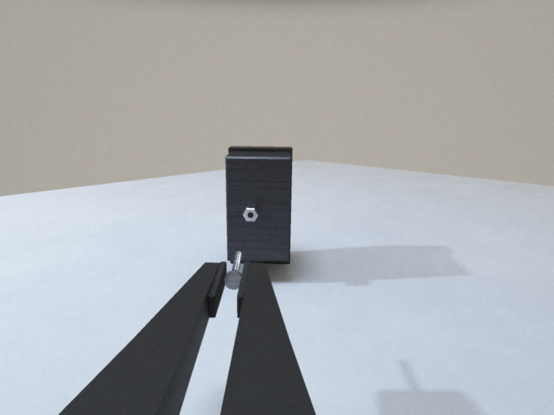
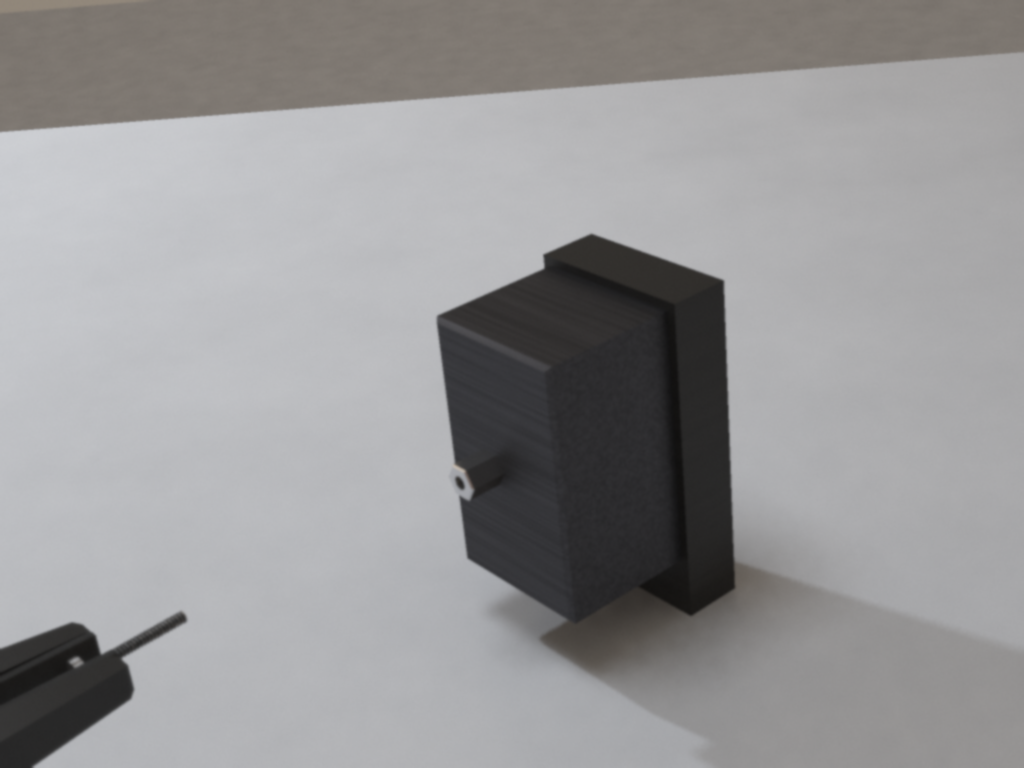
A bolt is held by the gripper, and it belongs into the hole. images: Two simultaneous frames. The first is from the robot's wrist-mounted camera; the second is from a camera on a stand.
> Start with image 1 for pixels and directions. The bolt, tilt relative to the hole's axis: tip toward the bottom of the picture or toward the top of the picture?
Up

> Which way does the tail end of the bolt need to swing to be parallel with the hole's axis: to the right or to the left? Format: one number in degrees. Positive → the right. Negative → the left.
-1

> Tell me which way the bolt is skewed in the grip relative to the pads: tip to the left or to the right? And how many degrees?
1 degree left

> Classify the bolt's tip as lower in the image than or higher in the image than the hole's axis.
Higher

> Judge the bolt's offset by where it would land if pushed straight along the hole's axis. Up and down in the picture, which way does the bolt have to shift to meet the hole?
Down

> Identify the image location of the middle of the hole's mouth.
[250, 215]

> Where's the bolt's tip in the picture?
[238, 254]

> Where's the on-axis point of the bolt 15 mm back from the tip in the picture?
[236, 268]

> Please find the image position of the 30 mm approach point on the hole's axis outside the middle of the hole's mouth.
[246, 228]

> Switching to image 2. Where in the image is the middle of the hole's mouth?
[459, 483]

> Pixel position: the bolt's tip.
[184, 616]

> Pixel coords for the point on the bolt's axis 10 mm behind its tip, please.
[143, 638]

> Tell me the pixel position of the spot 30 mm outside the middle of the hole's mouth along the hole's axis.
[357, 535]

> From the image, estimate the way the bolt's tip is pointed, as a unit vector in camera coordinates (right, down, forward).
[0.74, -0.40, 0.54]

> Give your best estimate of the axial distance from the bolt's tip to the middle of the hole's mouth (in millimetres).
75.1

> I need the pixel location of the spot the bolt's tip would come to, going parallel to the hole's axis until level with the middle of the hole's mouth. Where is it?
[458, 475]

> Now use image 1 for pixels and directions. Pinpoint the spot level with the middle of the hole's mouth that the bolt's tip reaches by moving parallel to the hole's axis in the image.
[250, 211]
